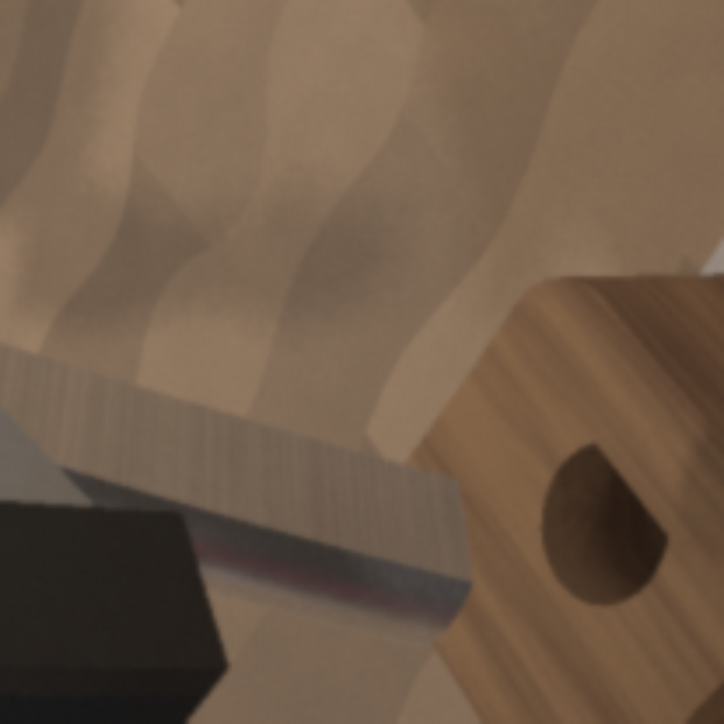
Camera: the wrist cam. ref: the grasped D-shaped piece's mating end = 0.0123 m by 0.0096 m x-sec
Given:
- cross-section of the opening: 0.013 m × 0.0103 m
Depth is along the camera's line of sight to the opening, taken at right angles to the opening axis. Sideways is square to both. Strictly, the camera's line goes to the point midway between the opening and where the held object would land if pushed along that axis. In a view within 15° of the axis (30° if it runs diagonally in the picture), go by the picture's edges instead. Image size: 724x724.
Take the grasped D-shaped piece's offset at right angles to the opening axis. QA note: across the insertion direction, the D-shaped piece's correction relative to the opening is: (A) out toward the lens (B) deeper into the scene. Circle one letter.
A
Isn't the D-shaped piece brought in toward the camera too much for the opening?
No
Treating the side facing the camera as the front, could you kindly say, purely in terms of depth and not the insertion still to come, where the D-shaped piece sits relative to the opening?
Behind it
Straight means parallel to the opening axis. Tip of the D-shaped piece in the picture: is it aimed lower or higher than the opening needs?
lower
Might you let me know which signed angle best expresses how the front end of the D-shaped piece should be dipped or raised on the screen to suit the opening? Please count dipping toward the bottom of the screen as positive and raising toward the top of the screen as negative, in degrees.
-21°
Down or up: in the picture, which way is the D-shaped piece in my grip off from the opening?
down
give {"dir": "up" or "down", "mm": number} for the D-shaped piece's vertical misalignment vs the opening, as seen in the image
{"dir": "down", "mm": 1}
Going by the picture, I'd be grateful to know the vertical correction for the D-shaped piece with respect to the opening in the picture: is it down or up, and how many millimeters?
Up, 1 mm
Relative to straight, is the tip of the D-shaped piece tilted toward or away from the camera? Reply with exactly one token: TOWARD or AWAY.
TOWARD
